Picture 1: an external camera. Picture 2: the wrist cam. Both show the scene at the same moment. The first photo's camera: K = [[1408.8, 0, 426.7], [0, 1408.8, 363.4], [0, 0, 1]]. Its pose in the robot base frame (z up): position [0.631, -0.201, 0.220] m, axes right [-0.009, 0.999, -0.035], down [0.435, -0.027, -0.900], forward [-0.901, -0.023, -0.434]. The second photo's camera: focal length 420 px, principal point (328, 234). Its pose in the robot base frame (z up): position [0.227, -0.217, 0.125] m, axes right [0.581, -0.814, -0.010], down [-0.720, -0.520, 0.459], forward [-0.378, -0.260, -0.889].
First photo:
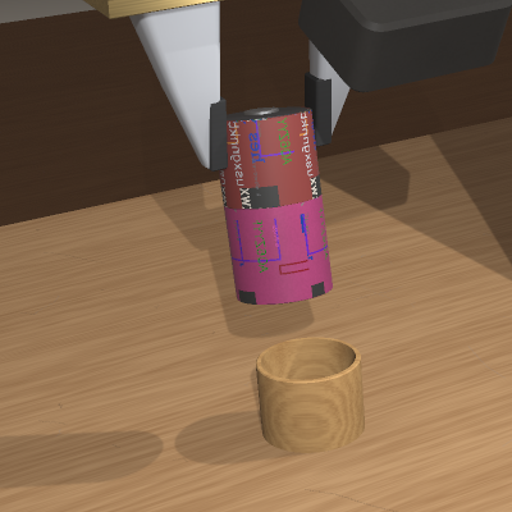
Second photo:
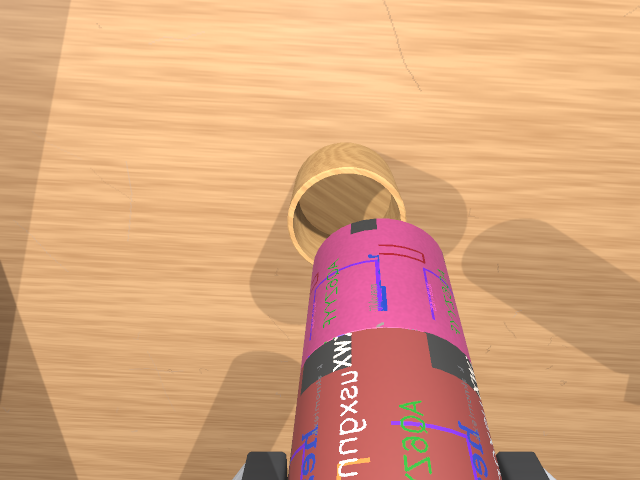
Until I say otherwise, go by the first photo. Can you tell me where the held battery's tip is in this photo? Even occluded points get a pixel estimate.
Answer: (285, 293)

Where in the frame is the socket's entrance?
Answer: (308, 358)

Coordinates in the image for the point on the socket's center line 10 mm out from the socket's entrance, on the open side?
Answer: (306, 332)

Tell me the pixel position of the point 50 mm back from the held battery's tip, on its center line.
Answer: (265, 146)

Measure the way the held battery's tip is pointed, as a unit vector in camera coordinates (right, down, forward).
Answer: [0.10, 0.95, 0.28]

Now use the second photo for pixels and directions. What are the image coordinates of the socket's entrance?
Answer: (346, 224)

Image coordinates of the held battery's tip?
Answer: (378, 271)

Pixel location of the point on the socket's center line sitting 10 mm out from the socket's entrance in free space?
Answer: (347, 239)

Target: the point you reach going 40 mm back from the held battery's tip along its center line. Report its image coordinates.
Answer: (388, 422)

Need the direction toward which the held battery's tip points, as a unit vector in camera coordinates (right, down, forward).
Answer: [0.05, -0.60, 0.80]

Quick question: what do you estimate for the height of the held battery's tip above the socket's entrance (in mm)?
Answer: 27 mm

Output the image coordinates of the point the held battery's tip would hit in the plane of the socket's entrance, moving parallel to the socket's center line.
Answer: (369, 224)

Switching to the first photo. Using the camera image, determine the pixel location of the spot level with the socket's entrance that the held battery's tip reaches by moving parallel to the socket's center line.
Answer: (291, 364)

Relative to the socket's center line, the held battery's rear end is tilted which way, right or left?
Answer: Left

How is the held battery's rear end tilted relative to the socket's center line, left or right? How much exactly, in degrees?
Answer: Left, 3°

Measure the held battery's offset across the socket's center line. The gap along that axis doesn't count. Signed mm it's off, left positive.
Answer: 6 mm

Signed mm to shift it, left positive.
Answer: -6 mm

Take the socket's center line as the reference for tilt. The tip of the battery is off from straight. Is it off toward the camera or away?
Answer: toward

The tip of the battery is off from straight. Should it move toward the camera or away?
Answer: away

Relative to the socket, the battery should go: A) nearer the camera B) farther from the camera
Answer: B

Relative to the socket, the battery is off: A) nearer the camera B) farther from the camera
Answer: A
